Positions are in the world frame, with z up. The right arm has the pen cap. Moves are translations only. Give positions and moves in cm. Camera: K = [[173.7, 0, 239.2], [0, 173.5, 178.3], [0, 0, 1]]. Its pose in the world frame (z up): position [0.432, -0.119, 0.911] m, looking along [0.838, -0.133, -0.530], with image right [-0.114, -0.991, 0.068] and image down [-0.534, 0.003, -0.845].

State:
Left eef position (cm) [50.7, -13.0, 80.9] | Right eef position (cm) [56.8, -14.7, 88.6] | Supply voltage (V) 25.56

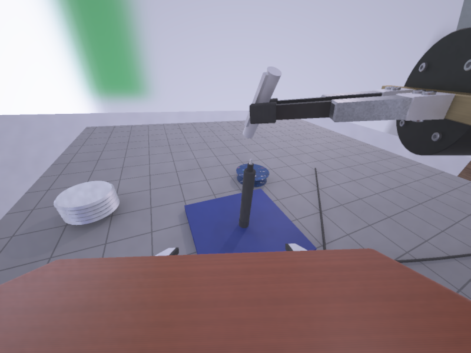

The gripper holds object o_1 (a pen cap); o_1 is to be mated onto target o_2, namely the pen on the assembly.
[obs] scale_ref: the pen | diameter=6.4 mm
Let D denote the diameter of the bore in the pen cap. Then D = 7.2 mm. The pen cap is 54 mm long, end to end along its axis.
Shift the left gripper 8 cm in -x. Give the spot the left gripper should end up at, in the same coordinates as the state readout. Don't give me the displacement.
[42.7, -13.0, 80.9]
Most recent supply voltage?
25.56 V
